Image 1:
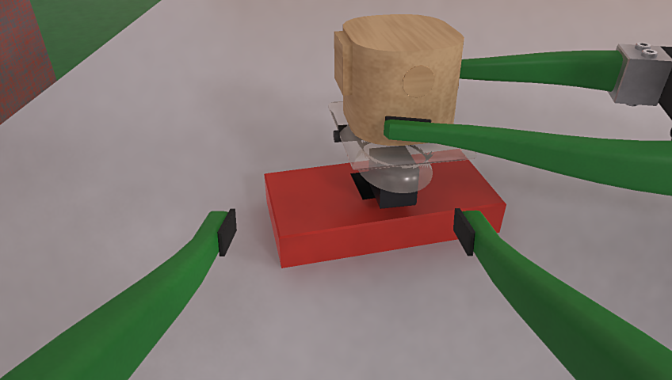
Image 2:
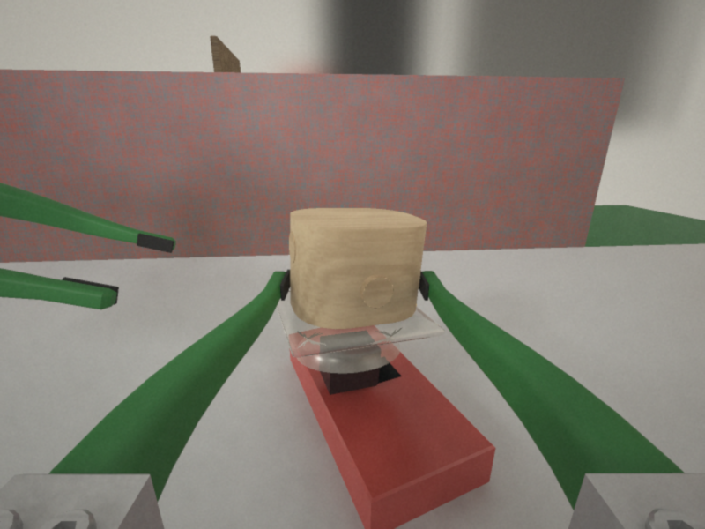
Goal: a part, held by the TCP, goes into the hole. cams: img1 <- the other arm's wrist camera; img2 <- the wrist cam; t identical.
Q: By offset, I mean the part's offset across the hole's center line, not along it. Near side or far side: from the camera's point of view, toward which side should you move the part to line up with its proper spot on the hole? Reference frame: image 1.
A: Far side
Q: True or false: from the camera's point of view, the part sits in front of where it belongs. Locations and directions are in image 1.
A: True
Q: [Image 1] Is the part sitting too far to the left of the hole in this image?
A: No
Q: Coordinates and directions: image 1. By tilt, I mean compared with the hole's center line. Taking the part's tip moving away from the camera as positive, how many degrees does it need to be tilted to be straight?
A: 3°
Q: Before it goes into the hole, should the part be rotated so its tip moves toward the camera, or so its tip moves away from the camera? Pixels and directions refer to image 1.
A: It should be rotated so its tip moves away from the camera.
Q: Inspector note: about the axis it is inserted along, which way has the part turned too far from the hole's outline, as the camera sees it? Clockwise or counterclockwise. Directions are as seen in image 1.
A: clockwise
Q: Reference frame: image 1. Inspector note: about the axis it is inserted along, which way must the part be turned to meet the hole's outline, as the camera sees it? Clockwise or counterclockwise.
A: counterclockwise
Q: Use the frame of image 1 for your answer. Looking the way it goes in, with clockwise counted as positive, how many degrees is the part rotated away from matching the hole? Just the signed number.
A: +4
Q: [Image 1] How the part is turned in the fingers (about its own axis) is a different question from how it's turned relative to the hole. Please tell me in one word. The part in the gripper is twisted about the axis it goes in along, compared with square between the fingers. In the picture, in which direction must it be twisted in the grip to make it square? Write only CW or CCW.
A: CW
